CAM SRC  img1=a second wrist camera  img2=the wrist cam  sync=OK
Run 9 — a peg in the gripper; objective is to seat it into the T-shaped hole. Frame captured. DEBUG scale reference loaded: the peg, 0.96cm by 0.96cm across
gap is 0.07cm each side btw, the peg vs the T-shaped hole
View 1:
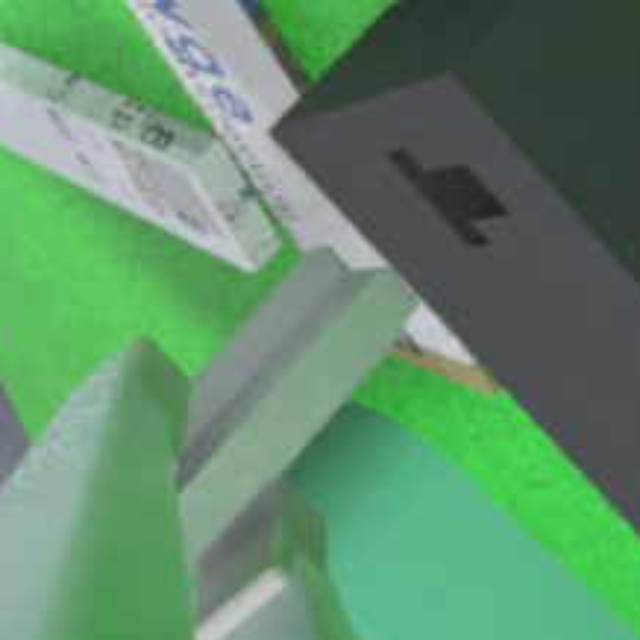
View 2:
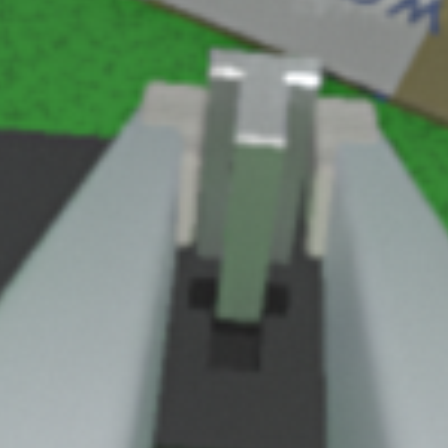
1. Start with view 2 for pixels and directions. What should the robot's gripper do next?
It's lined up and straight, so guide it straight in.
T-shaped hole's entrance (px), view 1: (456, 195)
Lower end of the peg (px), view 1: (378, 285)
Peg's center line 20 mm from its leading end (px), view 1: (208, 474)
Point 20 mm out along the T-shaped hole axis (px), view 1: (295, 374)
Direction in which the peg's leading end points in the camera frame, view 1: [0.65, -0.68, 0.34]
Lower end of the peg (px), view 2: (241, 279)
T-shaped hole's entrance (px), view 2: (236, 324)
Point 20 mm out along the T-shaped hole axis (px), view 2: (248, 225)
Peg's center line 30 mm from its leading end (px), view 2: (262, 103)
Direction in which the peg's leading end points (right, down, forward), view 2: [-0.08, 0.62, 0.78]
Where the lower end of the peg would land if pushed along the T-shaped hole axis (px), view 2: (235, 327)
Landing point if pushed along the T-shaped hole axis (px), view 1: (459, 195)
